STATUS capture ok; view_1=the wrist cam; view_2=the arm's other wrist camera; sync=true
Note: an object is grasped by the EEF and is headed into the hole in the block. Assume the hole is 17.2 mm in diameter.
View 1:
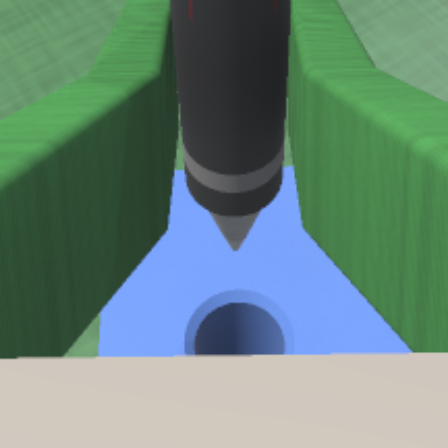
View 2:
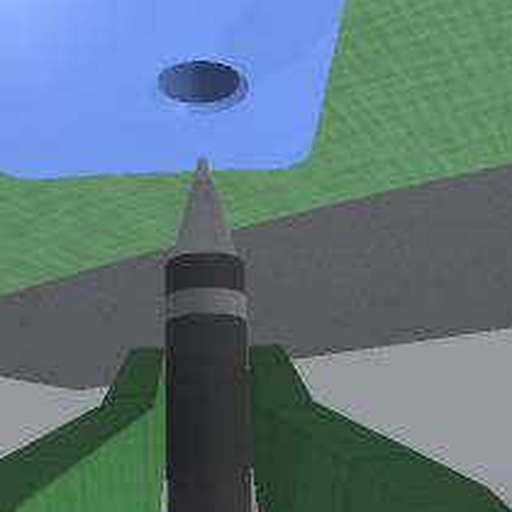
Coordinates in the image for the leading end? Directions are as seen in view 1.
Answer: [235, 246]
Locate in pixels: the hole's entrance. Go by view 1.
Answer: [239, 341]
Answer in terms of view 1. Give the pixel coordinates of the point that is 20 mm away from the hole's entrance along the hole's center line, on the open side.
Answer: [238, 291]
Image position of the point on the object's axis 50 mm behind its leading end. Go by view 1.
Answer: [232, 84]
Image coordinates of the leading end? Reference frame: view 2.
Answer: [202, 158]
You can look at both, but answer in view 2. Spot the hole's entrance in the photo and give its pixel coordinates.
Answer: [198, 89]
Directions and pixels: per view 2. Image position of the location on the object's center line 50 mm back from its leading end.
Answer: [206, 382]
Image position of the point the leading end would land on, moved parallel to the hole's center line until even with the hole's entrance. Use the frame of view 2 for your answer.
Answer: [201, 124]
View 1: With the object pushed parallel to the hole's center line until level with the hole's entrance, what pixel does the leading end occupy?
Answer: [235, 269]
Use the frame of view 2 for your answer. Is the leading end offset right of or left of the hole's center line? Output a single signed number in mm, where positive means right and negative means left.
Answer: 0.5
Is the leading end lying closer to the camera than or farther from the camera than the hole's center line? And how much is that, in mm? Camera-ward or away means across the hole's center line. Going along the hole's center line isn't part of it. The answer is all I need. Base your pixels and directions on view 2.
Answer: farther, 14.7 mm
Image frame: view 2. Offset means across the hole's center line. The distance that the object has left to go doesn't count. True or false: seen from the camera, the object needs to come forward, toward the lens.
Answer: True
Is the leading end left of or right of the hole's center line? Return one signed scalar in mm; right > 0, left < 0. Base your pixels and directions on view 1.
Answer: -0.5
